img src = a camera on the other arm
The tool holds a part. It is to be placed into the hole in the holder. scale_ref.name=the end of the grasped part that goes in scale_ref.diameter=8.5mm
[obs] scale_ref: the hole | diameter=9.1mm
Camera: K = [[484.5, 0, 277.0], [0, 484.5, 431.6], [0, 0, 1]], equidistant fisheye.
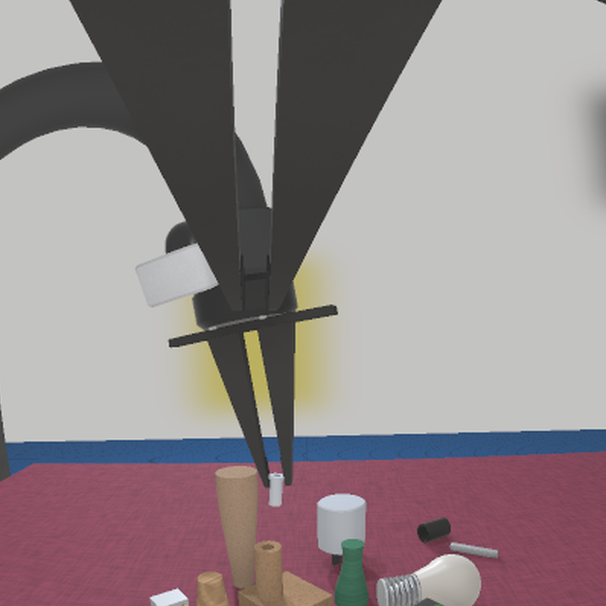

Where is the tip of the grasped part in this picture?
(275, 504)

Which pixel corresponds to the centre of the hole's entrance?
(267, 546)

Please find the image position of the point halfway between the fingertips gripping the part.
(278, 485)

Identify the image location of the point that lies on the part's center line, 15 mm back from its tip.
(276, 483)

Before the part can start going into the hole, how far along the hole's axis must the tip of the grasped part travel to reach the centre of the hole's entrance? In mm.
31.8 mm

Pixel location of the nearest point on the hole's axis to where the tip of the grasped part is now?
(265, 505)

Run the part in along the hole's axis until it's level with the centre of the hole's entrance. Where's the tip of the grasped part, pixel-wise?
(276, 545)

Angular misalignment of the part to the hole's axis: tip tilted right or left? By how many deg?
5.8° left

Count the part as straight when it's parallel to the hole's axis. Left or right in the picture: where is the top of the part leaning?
Right

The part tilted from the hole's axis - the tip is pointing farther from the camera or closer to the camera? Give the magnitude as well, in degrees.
Hard to tell from this view: somewhere between 5.0° closer and 24.0° farther. A closer look or another angle would help.

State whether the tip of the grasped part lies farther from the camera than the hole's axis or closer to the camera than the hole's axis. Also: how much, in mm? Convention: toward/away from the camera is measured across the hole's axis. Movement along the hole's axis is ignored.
Can't tell exactly from this view: somewhere between 5.0 mm closer and 6.0 mm farther. A closer look or another angle would help.
